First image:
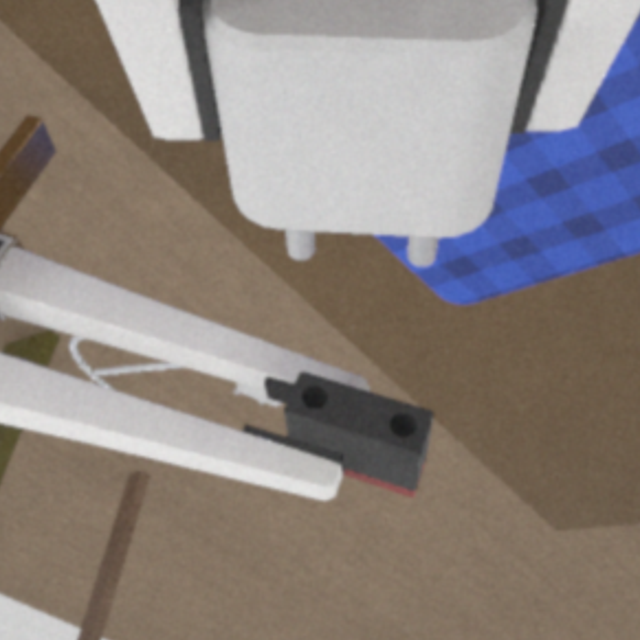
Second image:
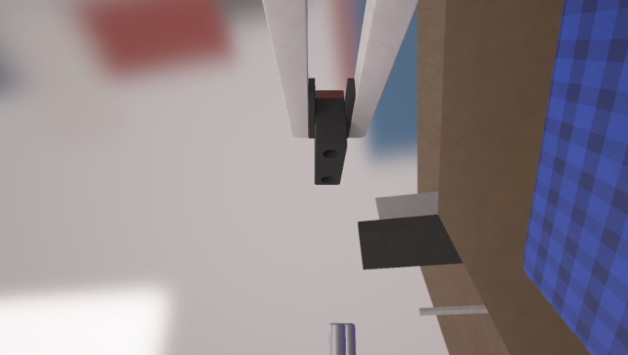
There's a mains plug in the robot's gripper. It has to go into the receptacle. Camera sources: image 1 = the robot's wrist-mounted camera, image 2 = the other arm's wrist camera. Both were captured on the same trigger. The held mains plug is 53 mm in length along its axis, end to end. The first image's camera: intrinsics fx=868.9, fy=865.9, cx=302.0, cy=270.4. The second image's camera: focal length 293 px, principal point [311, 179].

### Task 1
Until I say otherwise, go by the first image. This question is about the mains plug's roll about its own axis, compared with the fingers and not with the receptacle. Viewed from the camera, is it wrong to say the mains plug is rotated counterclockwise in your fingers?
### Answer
Yes

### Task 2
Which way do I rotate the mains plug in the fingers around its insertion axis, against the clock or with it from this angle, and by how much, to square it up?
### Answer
Against the clock, 6°

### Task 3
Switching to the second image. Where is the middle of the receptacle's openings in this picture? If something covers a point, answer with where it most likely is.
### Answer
[329, 167]

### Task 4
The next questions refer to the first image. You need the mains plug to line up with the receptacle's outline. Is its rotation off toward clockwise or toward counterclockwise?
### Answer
It's off toward counterclockwise.

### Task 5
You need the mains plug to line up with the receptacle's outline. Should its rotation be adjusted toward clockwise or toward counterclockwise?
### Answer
It should be adjusted toward clockwise.

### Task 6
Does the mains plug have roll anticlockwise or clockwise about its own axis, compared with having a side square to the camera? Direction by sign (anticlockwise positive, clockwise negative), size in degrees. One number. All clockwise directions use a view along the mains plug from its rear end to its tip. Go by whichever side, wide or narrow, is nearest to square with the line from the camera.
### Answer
-2

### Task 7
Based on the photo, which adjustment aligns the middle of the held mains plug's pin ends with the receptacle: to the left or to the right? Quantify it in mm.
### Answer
left, 0.2 mm

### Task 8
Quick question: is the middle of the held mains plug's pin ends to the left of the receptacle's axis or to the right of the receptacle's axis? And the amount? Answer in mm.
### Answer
right, 0.2 mm

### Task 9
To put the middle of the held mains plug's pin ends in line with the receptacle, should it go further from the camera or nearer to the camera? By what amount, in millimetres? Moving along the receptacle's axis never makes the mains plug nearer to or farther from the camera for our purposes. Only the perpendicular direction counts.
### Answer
nearer, 2.6 mm

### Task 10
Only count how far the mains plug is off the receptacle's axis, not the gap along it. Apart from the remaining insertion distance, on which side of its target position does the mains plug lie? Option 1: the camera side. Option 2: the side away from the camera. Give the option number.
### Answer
2

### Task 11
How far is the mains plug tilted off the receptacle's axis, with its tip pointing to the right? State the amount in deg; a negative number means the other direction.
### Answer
0

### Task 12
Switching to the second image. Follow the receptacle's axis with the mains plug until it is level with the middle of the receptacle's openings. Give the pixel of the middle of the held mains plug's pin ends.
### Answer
[336, 167]

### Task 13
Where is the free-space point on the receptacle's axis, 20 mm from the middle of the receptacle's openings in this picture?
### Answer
[330, 220]

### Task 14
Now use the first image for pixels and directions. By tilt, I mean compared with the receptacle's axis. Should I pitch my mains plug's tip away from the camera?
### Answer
No.

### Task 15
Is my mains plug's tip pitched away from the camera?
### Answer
Yes.

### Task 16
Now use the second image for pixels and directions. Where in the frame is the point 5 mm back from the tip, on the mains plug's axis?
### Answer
[343, 343]

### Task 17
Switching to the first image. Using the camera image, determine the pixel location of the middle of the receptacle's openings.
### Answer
[358, 411]

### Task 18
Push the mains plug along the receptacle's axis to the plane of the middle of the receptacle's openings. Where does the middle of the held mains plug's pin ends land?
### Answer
[359, 399]

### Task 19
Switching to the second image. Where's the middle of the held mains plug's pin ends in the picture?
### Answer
[343, 323]

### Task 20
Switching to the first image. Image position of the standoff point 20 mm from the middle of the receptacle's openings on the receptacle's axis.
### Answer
[358, 363]

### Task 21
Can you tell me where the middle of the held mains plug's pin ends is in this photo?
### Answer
[361, 253]

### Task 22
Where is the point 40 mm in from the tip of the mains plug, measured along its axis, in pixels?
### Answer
[365, 67]
